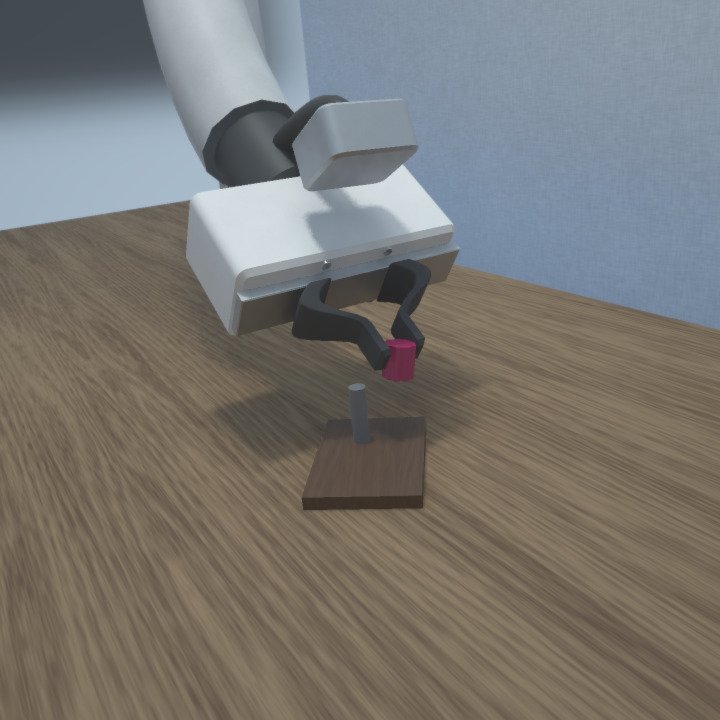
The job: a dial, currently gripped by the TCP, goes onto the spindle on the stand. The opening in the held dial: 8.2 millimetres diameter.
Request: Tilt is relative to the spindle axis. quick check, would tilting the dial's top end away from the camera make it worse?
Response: yes
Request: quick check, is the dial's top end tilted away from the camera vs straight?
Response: yes
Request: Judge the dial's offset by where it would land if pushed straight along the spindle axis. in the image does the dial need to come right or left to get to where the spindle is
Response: left
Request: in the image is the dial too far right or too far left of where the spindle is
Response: too far right
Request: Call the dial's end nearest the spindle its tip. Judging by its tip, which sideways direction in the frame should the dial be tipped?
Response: Right
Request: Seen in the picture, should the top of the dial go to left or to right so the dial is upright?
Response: left
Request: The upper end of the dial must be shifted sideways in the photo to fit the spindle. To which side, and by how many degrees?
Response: Left, 7°
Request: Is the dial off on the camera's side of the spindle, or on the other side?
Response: the other side
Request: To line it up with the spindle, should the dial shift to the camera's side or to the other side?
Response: the camera's side
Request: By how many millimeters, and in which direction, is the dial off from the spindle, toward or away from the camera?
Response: 4.5 mm away from the camera
